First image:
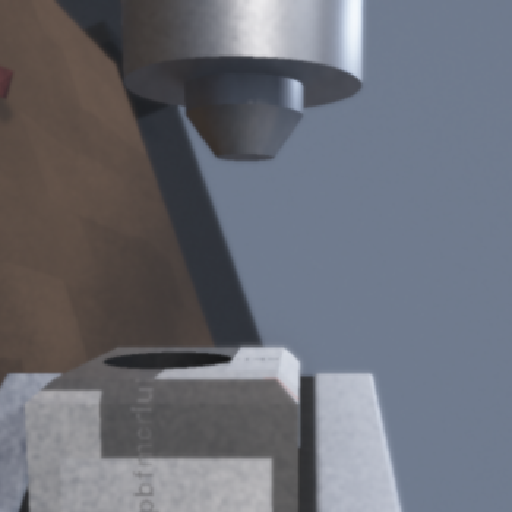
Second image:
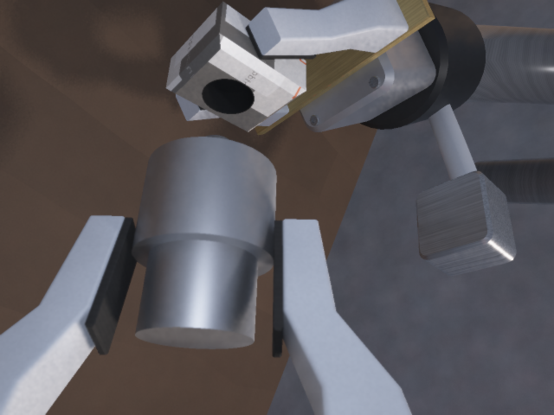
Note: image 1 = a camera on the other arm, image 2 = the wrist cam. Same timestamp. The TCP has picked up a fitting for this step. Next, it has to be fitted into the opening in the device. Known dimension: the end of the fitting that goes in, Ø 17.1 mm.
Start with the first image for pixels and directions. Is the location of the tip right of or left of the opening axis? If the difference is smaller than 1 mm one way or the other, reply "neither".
right

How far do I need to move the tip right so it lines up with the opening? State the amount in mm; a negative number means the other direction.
-11

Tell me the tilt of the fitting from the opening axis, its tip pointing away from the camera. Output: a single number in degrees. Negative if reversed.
0

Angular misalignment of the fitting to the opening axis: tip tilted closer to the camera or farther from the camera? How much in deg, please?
0°

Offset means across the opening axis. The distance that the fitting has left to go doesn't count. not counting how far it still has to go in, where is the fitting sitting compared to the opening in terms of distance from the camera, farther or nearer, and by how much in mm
farther, 8 mm

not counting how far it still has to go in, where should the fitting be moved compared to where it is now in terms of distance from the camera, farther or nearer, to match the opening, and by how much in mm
nearer, 8 mm
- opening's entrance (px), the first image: [168, 359]
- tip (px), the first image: [245, 157]
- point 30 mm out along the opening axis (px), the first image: [163, 136]
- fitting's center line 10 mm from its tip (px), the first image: [244, 86]
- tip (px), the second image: [216, 144]
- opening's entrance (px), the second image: [228, 97]
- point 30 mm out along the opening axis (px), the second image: [221, 174]
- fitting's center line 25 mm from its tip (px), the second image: [207, 226]
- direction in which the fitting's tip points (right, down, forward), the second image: [0.03, -0.89, 0.45]
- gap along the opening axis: 28 mm
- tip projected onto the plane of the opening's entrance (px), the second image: [223, 67]
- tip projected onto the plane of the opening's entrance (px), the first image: [247, 351]
